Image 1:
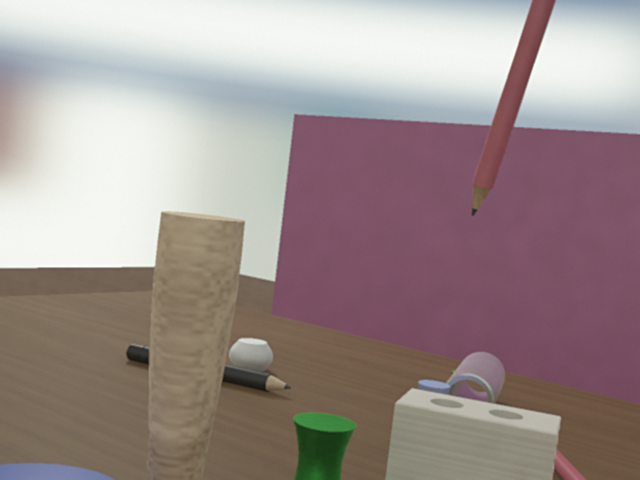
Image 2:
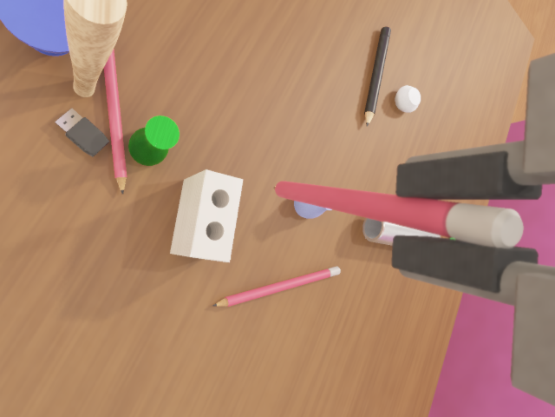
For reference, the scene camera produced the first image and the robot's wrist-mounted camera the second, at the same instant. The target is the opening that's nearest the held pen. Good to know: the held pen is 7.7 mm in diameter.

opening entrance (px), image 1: (446,403)
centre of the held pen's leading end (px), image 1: (472,215)
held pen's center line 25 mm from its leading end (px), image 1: (494,149)
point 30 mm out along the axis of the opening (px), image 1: (457,322)
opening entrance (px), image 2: (220,198)
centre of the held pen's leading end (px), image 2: (274,187)
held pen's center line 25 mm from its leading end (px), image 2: (294,191)
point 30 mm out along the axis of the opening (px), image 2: (239,194)
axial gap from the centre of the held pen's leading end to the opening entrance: 68.8 mm
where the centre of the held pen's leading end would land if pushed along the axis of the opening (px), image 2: (222,199)
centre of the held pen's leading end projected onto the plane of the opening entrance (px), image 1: (448,402)
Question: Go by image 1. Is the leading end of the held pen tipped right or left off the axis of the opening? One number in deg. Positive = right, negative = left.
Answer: -11
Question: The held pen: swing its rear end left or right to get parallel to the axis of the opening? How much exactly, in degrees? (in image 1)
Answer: 11 degrees left
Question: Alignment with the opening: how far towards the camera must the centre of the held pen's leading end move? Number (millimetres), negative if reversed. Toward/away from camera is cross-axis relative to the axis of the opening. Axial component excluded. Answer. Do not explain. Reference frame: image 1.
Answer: 1.3
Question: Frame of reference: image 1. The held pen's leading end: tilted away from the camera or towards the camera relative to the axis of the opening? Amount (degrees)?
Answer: 9 degrees away
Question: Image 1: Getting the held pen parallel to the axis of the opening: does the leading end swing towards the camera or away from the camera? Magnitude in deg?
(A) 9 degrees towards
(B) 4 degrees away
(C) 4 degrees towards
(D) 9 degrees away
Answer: A
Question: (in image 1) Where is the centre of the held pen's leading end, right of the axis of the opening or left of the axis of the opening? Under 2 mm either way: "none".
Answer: none
